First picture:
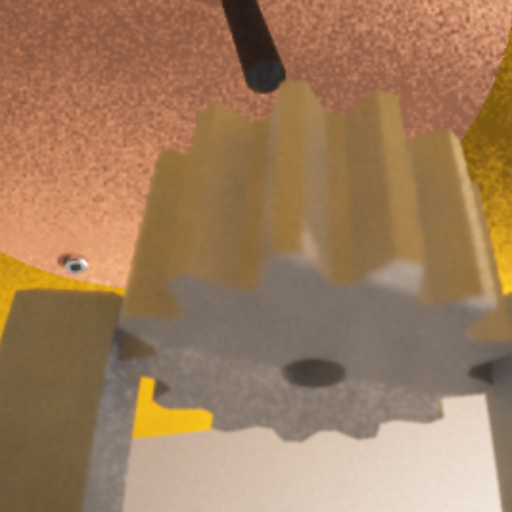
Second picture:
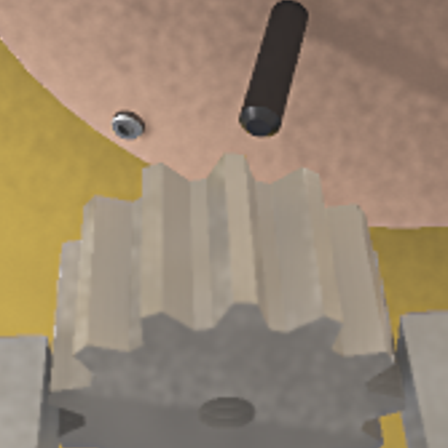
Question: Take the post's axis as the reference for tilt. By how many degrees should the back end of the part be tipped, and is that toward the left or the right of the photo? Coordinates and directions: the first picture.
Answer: 15°, toward the right.
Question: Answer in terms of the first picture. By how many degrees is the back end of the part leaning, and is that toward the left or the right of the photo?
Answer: 15°, toward the left.
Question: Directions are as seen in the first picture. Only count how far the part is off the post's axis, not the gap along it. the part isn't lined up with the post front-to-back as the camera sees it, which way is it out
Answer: back, away from the camera
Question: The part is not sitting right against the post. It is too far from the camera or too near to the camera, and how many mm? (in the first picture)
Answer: Too far from the camera, by 1 mm.
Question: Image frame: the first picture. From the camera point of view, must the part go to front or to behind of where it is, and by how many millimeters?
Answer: To front, 1 mm
